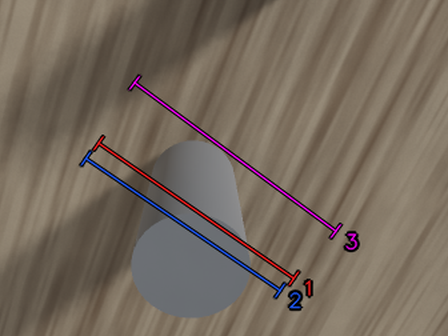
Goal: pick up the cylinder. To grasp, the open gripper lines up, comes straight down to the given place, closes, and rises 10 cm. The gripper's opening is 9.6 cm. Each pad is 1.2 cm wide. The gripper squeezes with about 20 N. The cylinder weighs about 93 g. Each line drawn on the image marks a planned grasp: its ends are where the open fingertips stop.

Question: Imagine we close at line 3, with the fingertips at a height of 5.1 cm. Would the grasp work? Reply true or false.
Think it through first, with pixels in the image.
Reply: Open fingertips: [134, 82] and [335, 231]
Way in: clear.
Between the pads: nothing. They close 0.7 cm to the side of it.
Answer: false
